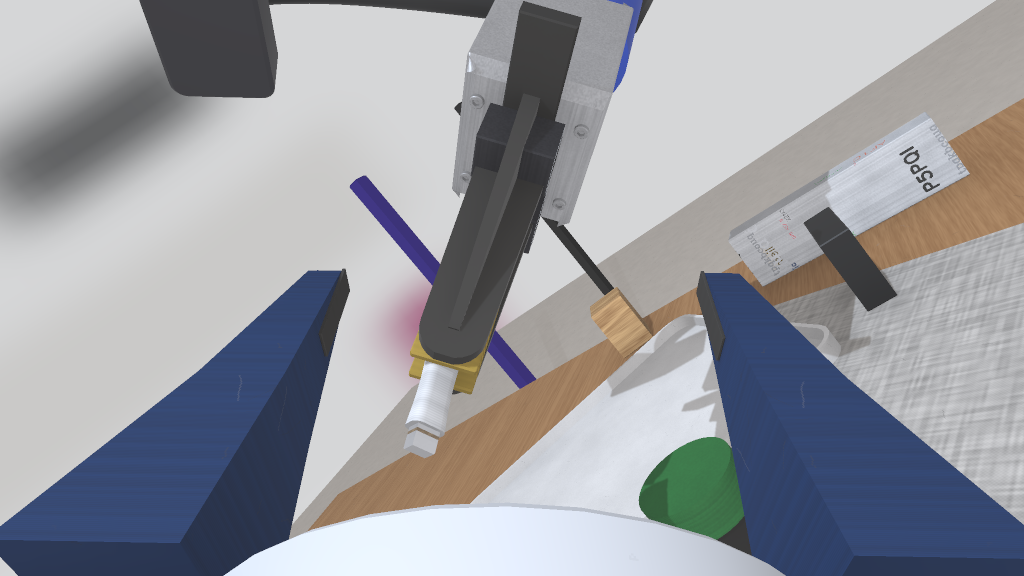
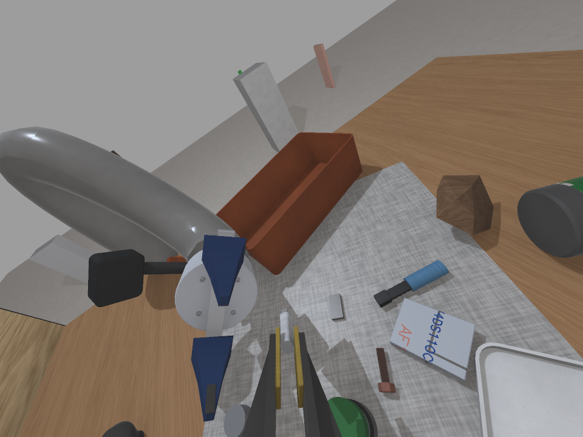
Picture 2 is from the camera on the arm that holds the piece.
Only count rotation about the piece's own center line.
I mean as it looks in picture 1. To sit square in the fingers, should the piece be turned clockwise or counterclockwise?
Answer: counterclockwise
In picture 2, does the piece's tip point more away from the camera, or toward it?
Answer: away
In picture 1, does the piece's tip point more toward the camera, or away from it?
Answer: toward
